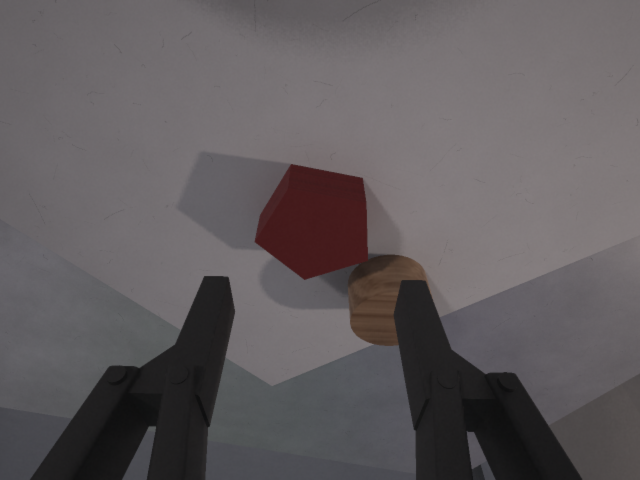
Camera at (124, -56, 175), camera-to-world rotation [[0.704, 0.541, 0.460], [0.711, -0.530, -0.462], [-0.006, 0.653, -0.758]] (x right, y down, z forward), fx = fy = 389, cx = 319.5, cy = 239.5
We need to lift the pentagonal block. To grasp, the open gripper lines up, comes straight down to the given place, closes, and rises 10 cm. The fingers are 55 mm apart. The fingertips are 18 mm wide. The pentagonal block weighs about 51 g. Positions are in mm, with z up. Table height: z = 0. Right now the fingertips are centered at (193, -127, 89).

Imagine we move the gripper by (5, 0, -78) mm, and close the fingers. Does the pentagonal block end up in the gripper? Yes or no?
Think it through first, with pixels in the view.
Open fingertips: (268, 178) and (380, 181)
Their height above the table: 11 mm
Way in: clear.
The fingers overlap it by 12 mm from their tips.
Width at the pads: 43 mm
Once gripped, the pads press on it about 20° from head-on.
Weight: about 51 g
Center of mass: (316, 223), 24 mm horizontally from the middle of where it's gripped
The pads can hold that.
Answer: Yes

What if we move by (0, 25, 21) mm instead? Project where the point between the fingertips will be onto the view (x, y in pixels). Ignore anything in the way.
(381, 312)

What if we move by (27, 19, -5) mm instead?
(406, 296)

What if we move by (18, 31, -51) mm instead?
(399, 190)

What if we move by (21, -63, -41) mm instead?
(258, 311)

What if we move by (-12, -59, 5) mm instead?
(183, 364)

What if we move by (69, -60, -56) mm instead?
(328, 326)

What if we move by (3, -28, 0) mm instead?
(268, 336)
